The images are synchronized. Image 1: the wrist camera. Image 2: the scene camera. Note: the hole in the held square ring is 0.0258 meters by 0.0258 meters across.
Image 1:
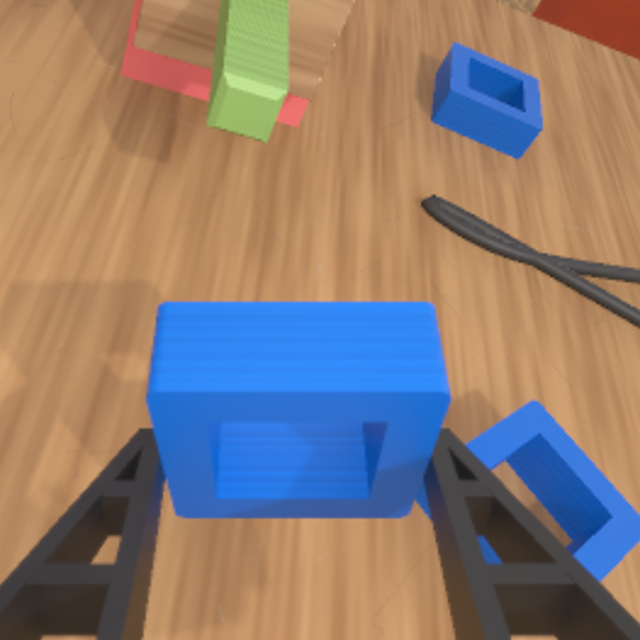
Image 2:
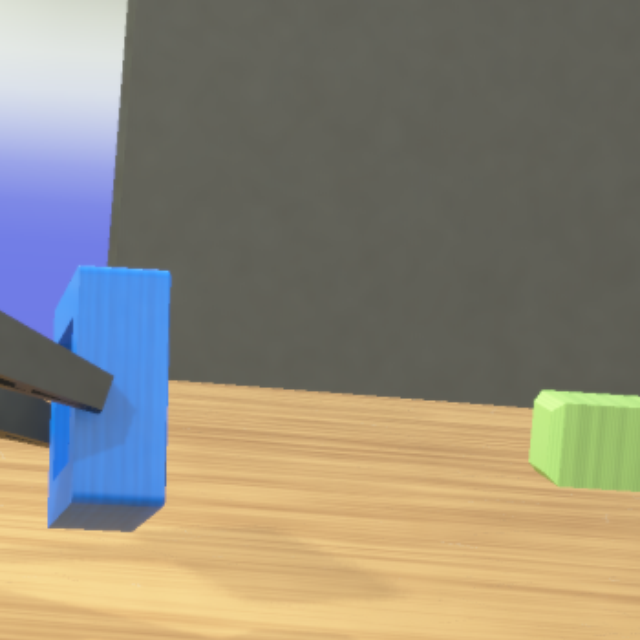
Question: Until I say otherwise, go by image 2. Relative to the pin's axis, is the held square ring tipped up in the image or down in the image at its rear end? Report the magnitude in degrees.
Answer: down, 1°
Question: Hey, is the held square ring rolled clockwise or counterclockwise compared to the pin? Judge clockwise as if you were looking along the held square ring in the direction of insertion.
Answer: counterclockwise
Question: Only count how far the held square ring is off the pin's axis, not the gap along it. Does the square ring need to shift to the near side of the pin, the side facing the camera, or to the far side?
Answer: far
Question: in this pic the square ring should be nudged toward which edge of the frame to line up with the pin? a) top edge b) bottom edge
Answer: b
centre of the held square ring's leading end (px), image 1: [293, 378]
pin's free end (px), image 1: [245, 113]
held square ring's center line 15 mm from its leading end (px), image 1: [294, 458]
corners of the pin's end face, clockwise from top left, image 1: [228, 86], [276, 100], [261, 139], [215, 126]
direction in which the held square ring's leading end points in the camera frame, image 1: [0.00, -0.78, 0.62]
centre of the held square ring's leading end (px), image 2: [151, 405]
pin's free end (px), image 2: [539, 436]
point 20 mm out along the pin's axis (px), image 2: [434, 430]
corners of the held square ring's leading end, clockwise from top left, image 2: [171, 268], [165, 506], [132, 533], [137, 315]
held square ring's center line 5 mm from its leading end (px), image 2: [123, 404]
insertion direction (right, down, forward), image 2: [1.00, 0.07, 0.06]
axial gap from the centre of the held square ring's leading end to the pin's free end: 74.4 mm
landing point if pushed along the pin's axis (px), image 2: [557, 431]
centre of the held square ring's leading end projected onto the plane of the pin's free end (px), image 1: [291, 116]
